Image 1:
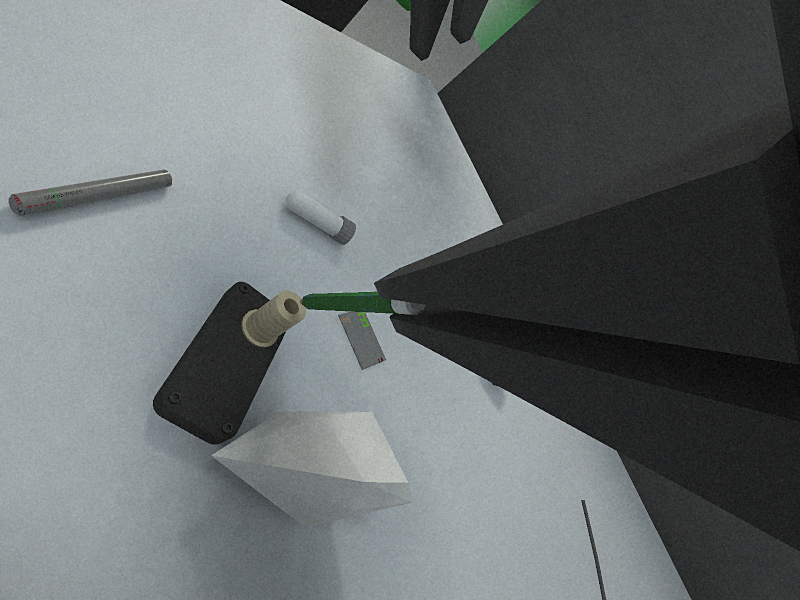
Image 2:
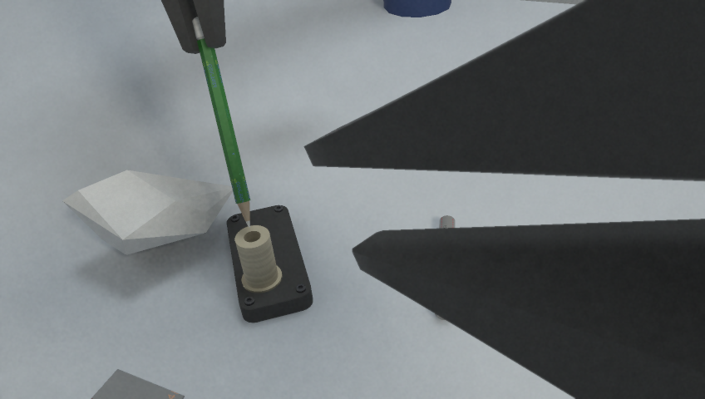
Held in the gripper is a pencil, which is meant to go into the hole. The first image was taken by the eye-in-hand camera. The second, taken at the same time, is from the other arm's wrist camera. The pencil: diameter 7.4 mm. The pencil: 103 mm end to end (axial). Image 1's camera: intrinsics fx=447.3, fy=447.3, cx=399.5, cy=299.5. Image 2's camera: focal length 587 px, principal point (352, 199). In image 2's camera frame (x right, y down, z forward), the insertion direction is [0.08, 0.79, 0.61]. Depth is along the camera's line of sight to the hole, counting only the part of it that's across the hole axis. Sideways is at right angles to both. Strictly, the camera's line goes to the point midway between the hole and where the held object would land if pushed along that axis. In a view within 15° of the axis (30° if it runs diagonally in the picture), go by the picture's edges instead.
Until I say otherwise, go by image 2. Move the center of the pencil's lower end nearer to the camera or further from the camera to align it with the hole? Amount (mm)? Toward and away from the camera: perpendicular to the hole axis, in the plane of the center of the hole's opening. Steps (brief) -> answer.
Image 2: leading end at (249, 227), hole at (252, 236)
Image 1: leading end at (299, 301), hole at (291, 306)
Let g be the gap along the axis, d the offset away from image 2's camera, and s the offset to the right in image 2
s ≈ -0.4 mm
In image 2 it looks 4.8 mm out along the axis: 0.77 g + 0.63 d = 4.8
In image 1 it looks 4.5 mm out along the axis: 0.69 g - 0.67 d - 0.27 s = 4.5
Solving: g = 6.3 mm, d = -0.1 mm
Answer: 0.1 mm further
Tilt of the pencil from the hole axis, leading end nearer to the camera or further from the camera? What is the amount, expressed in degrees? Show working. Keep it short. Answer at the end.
If it were straight, the pencil would be seen about 52° from end-on
It's seen about 83° from end-on
Its back end leans 83 - 52 = 31° further from the camera, so its leading end points nearer to the camera
Answer: 31° nearer
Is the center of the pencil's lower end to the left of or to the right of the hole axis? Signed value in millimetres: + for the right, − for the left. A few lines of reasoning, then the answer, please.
Leading end at (249, 227), hole at (252, 236)
Gap along the axis ≈ 6.3 mm
Pushed straight in, it lands at (251, 236)
Its miss has a component of 0.8 px to the left
Scale that way ≈ 2.02 px/mm
Offset = 0.8 / 2.02 = 0.4 mm
Answer: -0.4
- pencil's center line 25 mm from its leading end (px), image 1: (318, 301)
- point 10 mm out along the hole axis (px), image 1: (303, 298)
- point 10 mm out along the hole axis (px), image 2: (248, 221)
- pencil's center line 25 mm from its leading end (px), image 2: (237, 178)
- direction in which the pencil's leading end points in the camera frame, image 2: [0.21, 0.97, 0.12]
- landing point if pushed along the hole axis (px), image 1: (292, 306)
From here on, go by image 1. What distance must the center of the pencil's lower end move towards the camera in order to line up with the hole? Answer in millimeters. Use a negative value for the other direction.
+0.2
